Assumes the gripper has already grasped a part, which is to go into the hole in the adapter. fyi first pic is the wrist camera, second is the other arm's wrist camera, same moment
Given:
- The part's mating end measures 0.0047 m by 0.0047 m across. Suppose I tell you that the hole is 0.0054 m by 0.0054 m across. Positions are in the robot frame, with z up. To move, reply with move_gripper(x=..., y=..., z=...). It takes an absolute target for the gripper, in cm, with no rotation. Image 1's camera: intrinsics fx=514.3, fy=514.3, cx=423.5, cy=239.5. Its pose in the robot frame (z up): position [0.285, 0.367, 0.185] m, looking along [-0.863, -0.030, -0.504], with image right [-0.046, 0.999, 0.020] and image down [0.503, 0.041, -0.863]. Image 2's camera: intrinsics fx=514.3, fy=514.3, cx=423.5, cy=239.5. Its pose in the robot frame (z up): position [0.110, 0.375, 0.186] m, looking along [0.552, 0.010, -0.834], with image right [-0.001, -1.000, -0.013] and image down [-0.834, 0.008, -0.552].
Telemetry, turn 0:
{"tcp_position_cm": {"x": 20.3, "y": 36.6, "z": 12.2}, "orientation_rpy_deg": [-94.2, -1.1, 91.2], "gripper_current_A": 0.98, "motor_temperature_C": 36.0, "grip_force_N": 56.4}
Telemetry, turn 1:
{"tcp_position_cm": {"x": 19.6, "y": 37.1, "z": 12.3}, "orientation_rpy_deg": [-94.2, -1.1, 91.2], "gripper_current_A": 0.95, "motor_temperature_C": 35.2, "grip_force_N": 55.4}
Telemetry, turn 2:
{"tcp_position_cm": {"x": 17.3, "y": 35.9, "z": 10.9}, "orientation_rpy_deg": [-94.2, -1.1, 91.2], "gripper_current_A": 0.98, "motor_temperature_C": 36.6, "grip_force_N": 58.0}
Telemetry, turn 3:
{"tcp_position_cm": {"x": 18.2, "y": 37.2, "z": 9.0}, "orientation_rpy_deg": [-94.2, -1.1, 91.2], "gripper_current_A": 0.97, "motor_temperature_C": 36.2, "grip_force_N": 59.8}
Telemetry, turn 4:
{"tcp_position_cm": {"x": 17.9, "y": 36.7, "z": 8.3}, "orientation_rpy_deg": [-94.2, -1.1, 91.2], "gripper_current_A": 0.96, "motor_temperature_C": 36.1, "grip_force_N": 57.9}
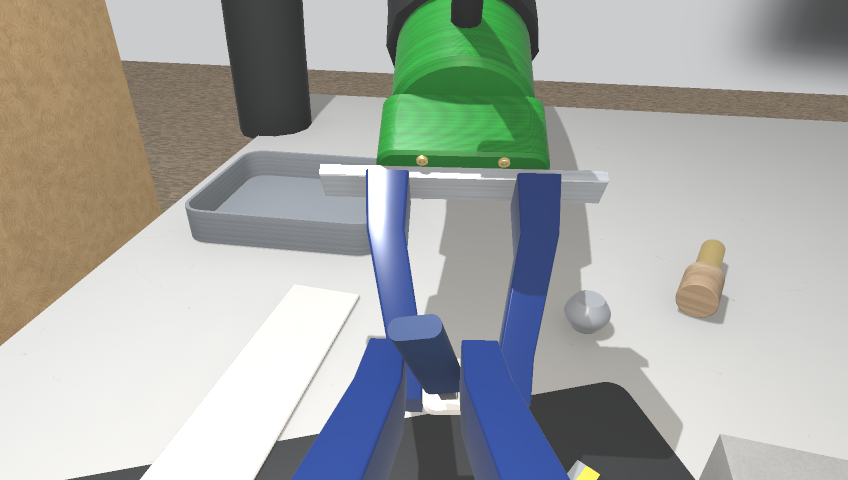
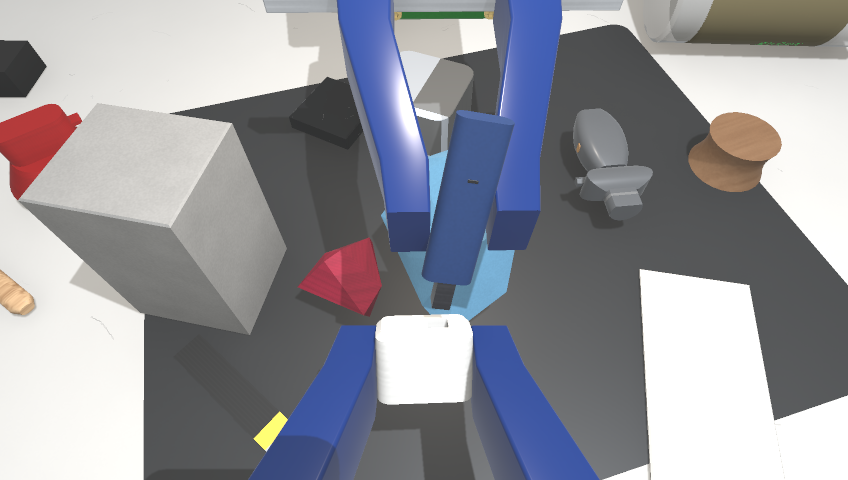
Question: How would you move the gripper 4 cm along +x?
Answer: move_gripper(x=21.9, y=36.7, z=8.3)
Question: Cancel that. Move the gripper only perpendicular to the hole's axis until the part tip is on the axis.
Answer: move_gripper(x=17.9, y=36.8, z=8.3)
